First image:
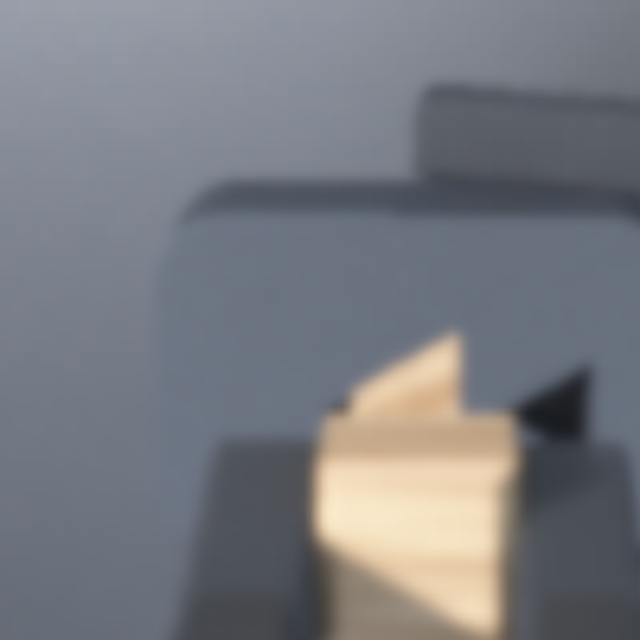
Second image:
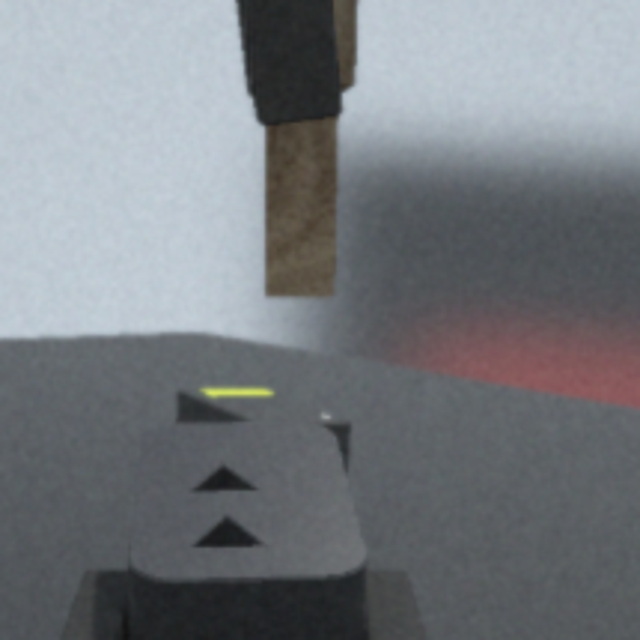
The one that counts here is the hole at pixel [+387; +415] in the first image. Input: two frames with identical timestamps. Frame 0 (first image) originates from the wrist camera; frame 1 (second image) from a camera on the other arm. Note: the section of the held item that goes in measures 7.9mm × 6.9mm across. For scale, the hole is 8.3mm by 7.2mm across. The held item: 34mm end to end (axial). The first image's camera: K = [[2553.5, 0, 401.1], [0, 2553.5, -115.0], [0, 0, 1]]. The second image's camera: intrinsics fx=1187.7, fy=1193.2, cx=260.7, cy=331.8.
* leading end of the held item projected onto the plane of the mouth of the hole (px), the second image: (294, 491)
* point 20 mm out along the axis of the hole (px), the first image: (379, 492)
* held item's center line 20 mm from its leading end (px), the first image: (419, 482)
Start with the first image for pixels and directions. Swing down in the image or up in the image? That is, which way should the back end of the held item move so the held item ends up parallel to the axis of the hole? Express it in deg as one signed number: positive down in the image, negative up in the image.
-1
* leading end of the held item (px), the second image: (298, 291)
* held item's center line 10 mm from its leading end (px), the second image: (299, 206)
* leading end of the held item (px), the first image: (423, 392)
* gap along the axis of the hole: 25.6 mm
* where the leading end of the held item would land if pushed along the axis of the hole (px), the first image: (426, 305)
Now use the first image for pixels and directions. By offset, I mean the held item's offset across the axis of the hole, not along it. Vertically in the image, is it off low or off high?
High
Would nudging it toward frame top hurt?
Yes
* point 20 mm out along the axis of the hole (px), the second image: (223, 329)
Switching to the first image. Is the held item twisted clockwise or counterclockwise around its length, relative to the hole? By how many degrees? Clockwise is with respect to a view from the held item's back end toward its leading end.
0°
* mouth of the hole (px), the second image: (223, 481)
